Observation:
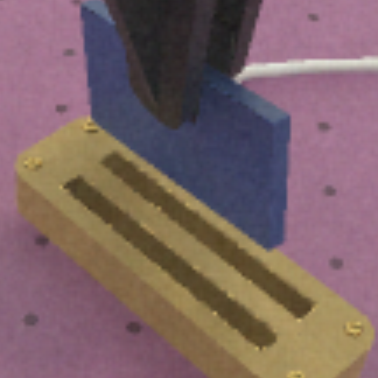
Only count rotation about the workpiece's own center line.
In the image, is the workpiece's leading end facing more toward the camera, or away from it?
away
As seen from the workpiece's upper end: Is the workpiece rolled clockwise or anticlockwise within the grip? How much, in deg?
1° clockwise
